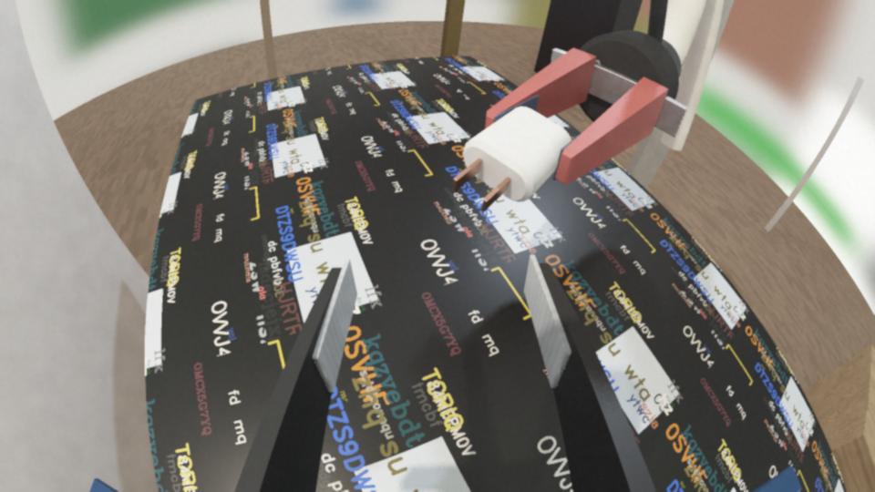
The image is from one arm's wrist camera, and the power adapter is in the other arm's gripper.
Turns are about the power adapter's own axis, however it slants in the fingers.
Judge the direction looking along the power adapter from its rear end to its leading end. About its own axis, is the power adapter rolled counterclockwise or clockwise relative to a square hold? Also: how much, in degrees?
Counterclockwise, 9°
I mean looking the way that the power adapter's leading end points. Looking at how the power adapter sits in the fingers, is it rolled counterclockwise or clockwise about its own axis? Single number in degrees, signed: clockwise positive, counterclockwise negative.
-9
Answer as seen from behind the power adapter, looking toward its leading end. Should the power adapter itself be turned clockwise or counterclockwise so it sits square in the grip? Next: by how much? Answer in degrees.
Clockwise, 9°
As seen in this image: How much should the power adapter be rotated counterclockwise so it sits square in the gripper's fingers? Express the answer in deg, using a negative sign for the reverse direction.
+9
